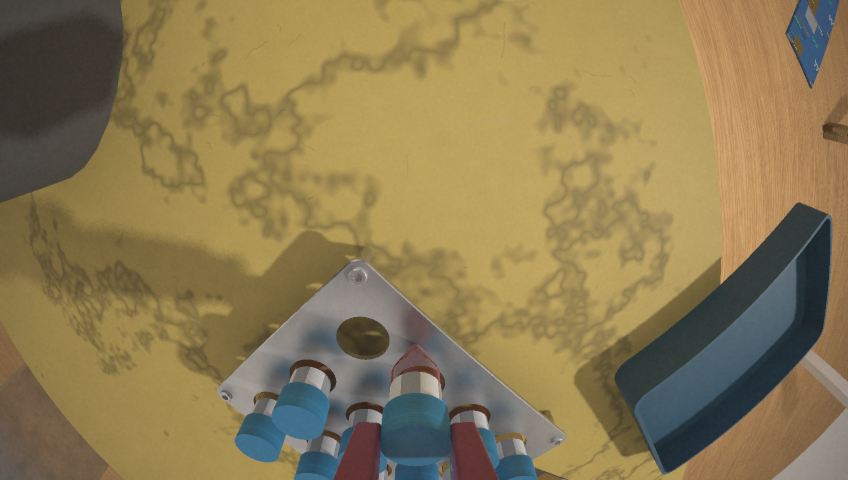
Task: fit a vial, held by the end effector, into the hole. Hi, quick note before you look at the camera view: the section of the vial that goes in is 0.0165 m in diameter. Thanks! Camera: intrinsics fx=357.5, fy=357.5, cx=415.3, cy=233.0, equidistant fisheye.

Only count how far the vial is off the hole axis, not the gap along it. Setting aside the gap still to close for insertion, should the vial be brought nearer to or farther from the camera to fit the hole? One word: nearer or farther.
nearer
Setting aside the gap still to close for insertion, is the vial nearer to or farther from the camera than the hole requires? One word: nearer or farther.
farther
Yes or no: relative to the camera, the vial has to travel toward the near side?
Yes
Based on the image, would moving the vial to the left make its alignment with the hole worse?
No
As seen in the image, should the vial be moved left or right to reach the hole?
Left
